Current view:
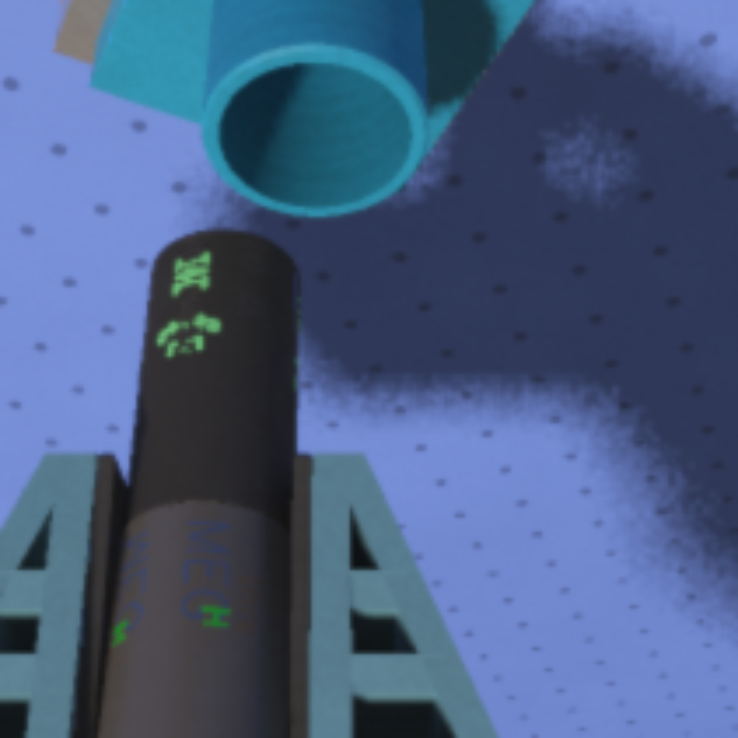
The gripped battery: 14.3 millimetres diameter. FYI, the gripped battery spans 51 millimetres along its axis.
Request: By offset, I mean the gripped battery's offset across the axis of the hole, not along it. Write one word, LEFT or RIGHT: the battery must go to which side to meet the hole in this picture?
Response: RIGHT
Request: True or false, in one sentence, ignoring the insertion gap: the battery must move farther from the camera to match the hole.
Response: False, it must not move farther from the camera.
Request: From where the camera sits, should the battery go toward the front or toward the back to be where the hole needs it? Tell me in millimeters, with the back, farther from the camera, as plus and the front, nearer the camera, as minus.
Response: -17 mm
